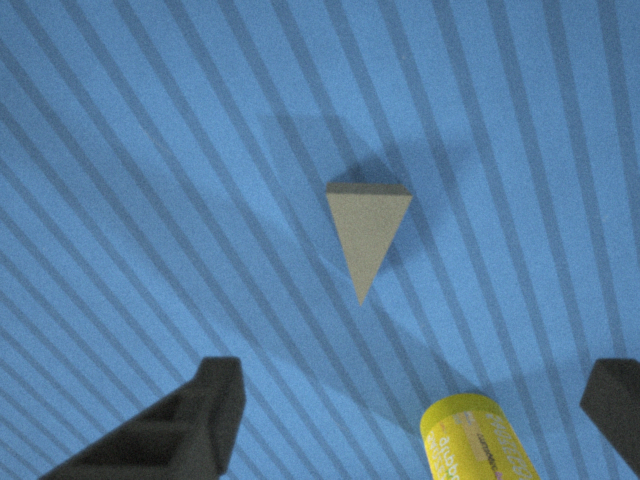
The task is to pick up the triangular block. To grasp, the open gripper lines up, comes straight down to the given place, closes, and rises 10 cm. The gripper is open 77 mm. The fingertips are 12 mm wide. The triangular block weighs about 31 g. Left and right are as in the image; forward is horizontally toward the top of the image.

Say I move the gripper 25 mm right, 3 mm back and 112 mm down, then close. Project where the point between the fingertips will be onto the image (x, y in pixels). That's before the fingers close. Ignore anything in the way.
(410, 225)

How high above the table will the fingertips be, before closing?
15 mm

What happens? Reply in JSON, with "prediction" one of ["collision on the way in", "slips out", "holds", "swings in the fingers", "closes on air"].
{"prediction": "collision on the way in"}

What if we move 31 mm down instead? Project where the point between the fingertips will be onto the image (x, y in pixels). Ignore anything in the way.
(389, 305)

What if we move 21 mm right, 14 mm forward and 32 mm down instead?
(465, 264)

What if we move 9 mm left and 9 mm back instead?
(369, 410)

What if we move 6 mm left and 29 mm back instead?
(378, 464)
